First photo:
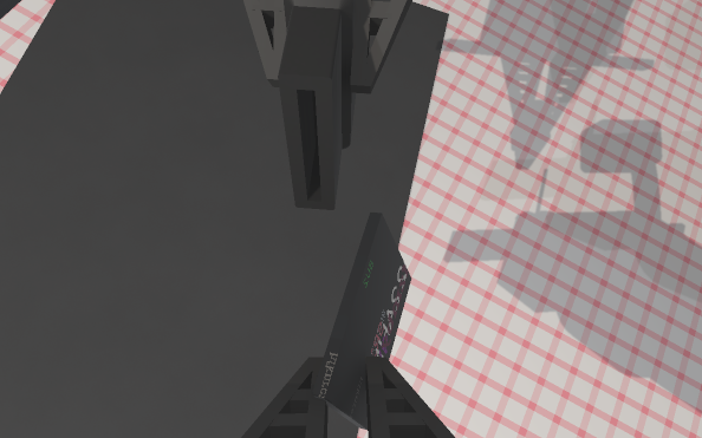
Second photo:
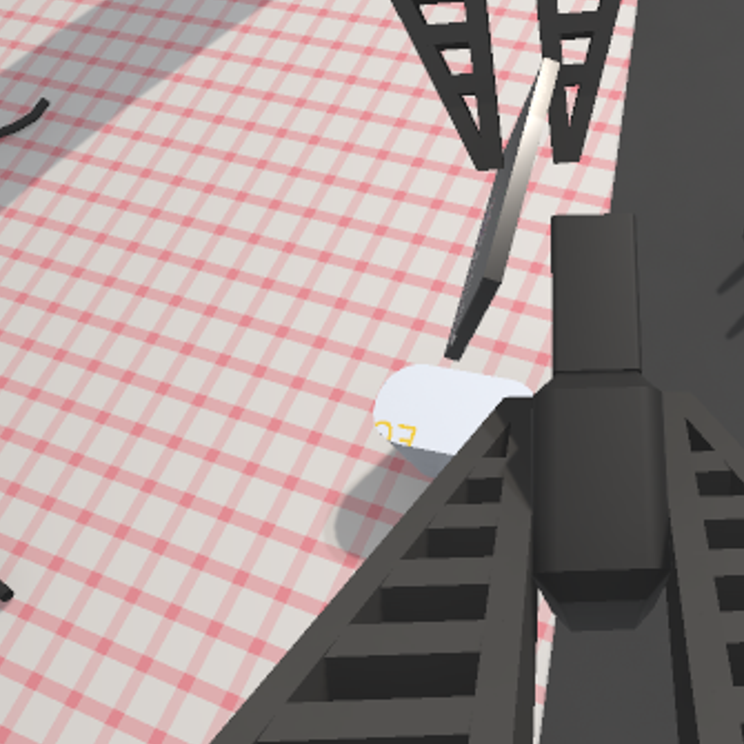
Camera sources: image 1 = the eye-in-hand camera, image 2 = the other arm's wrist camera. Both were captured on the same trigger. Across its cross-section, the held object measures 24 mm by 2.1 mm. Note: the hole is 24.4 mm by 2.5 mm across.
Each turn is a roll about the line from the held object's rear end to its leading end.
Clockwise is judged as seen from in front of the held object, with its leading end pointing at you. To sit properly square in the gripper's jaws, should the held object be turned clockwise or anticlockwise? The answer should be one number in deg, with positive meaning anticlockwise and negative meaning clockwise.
19
